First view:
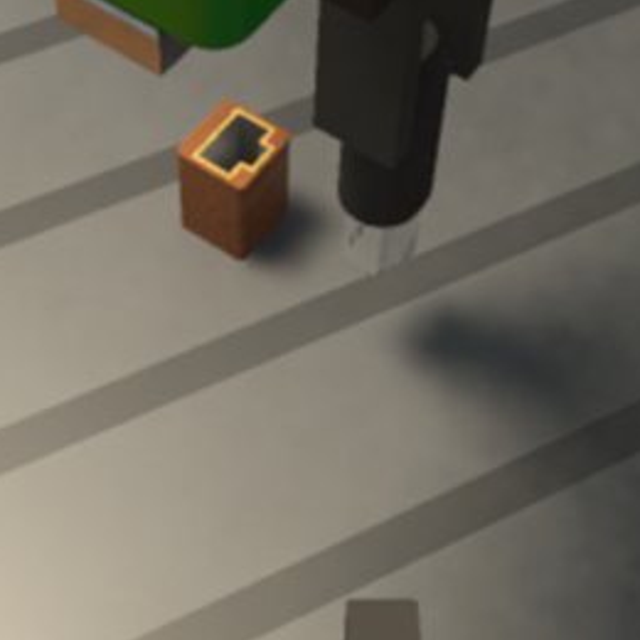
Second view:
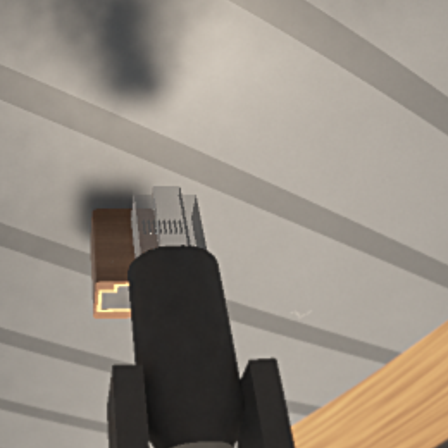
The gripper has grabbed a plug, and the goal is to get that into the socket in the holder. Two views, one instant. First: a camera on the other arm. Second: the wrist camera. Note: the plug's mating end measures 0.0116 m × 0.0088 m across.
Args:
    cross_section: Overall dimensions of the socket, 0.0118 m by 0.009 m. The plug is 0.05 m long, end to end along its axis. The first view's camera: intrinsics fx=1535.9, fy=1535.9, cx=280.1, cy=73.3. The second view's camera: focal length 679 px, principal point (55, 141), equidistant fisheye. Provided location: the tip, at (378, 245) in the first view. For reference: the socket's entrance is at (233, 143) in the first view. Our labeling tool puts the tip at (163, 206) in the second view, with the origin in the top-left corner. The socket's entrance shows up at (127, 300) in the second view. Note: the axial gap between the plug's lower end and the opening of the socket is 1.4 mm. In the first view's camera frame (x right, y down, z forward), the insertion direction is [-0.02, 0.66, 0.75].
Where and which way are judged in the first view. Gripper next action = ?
Move the plug 24.9 mm left and 20.8 mm to the far side. Then slide it straight in.
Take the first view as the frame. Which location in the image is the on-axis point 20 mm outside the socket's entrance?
(233, 66)
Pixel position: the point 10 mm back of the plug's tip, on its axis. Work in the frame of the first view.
(382, 208)
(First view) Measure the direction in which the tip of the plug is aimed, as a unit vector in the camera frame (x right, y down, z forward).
[-0.02, 0.66, 0.75]
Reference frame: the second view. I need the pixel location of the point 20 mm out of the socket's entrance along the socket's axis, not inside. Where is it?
(133, 378)
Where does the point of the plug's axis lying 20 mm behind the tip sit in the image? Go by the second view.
(175, 291)
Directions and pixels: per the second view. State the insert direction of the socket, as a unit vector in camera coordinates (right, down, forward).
[0.00, -0.66, 0.76]
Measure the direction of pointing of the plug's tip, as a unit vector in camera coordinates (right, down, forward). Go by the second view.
[0.00, -0.66, 0.76]
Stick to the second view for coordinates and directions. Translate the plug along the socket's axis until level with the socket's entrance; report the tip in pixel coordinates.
(162, 200)
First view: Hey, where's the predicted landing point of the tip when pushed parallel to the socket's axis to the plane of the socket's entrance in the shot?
(378, 250)
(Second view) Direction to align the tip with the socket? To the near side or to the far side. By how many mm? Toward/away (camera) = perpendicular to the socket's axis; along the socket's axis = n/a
31.1 mm to the far side
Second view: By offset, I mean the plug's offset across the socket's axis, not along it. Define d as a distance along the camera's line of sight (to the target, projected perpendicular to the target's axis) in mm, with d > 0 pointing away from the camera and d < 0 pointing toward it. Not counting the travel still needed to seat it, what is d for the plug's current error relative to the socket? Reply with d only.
-31.1
